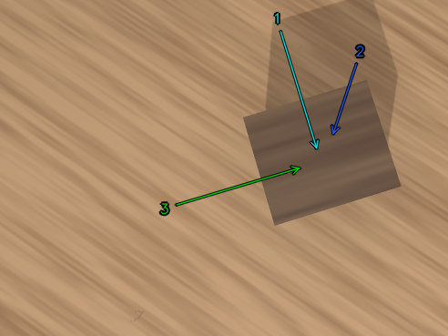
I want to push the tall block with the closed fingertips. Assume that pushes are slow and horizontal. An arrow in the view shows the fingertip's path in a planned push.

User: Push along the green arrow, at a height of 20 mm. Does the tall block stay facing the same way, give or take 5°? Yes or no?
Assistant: Yes

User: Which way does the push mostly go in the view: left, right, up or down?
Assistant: right

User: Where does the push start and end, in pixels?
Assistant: From [176, 204] to [299, 168]
